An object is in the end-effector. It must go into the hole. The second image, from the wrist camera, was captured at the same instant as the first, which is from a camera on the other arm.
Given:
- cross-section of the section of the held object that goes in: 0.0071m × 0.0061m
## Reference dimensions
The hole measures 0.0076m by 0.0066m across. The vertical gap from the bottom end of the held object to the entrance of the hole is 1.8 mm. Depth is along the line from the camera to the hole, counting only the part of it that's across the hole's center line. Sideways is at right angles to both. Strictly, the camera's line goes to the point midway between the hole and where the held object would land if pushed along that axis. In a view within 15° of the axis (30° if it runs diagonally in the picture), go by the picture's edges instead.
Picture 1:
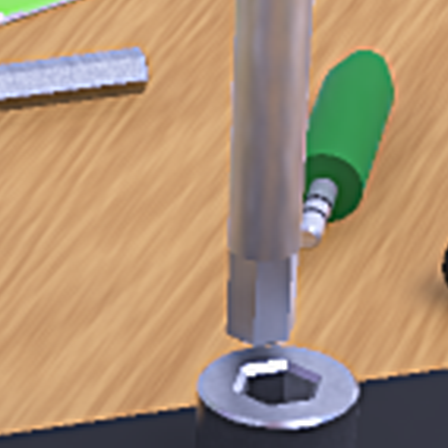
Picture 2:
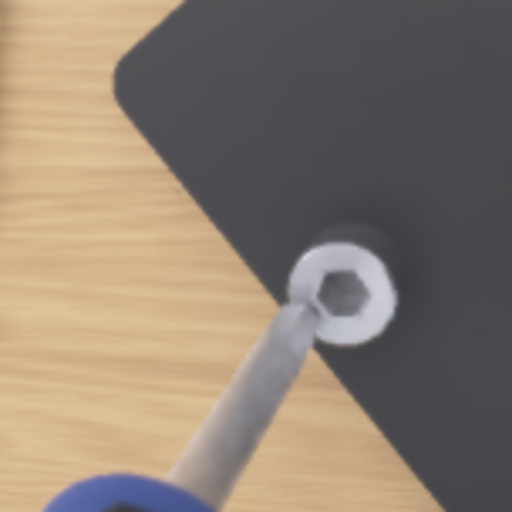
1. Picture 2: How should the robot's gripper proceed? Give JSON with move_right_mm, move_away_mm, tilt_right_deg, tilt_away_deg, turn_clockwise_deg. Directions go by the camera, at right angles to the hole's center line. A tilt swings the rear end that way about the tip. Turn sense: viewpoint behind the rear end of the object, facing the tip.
{"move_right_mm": 3.3, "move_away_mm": -6.2, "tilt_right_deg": 0, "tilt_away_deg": 0, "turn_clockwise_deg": 0}
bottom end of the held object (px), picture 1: (260, 332)
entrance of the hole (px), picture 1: (277, 382)
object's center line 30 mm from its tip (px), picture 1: (271, 58)
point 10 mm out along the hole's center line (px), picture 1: (281, 294)
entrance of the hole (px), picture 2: (340, 296)
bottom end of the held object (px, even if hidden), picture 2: (298, 323)
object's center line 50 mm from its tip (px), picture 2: (192, 497)
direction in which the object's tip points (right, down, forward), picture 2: [0.27, -0.42, 0.86]
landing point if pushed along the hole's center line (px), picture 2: (301, 318)
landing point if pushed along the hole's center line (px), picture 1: (259, 347)
